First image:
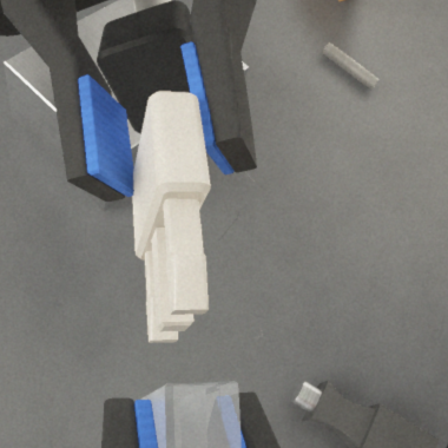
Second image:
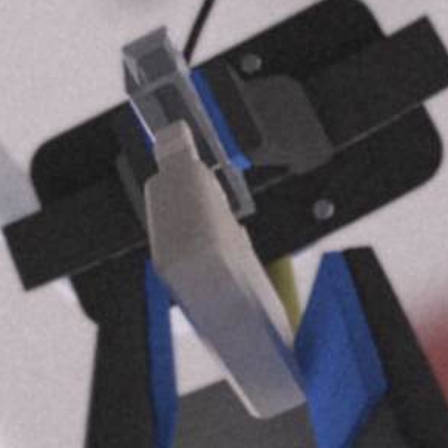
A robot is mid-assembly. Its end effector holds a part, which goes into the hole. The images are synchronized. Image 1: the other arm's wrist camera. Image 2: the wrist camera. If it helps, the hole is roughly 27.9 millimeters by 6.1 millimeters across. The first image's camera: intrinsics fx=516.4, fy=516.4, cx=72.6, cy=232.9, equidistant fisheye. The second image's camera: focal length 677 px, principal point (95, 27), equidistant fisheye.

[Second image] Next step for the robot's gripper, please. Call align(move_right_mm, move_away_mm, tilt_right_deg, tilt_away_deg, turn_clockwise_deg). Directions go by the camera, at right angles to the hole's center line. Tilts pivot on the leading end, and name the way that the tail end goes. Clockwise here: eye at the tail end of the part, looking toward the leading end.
align(-0.1, 0.0, 0, 0, 0)

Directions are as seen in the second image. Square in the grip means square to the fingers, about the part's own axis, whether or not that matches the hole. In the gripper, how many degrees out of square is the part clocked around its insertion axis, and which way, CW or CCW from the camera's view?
29° CCW

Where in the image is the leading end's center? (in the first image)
(174, 328)

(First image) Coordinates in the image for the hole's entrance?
(177, 393)

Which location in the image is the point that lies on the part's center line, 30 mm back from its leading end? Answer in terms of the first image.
(162, 160)

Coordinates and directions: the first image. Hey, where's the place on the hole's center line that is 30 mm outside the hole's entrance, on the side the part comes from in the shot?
(166, 212)

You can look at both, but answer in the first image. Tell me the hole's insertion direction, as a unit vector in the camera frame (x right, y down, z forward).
[0.00, 0.92, -0.38]

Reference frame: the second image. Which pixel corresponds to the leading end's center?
(202, 187)

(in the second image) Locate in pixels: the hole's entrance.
(194, 156)

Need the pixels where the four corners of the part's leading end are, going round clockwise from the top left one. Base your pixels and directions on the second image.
(152, 133), (183, 118), (247, 235), (219, 248)

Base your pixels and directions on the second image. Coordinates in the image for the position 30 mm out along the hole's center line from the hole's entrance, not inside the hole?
(222, 267)

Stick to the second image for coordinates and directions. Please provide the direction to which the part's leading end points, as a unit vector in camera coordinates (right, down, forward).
[0.01, -0.30, 0.95]

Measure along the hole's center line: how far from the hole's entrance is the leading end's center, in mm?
10 mm

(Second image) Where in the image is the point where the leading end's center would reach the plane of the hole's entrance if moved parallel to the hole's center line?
(194, 156)

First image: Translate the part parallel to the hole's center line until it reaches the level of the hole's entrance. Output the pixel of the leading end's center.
(177, 393)
